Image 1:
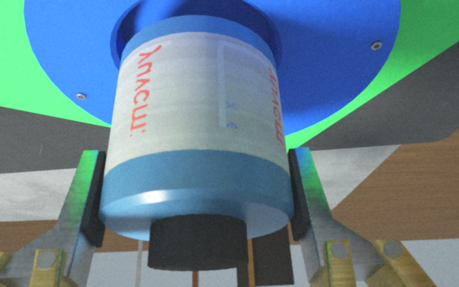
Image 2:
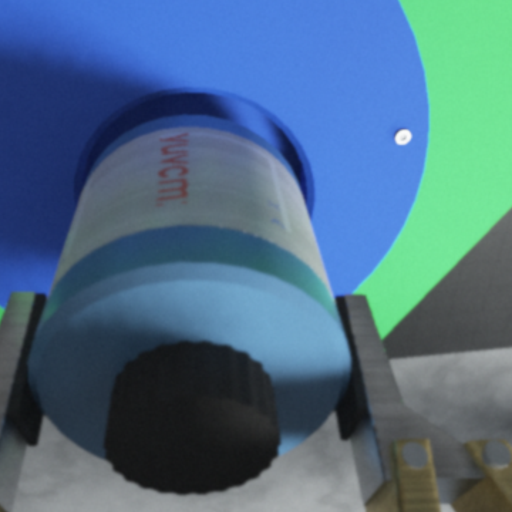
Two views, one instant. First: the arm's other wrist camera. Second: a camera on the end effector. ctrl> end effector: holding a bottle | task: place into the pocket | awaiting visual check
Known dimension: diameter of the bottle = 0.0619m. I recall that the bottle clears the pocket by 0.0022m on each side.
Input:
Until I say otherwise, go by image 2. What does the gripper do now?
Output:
It's lined up and straight, so push it straight in.
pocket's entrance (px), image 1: (198, 60)
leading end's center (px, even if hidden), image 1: (199, 71)
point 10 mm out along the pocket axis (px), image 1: (198, 79)
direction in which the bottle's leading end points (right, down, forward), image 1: [-0.04, -0.89, 0.46]
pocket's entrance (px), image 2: (196, 207)
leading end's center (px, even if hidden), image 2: (194, 217)
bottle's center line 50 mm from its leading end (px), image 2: (193, 344)
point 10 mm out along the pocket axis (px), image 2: (196, 225)
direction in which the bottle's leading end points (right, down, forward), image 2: [-0.07, -0.64, 0.76]
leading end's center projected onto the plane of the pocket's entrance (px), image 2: (194, 206)
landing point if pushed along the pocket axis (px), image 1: (199, 60)
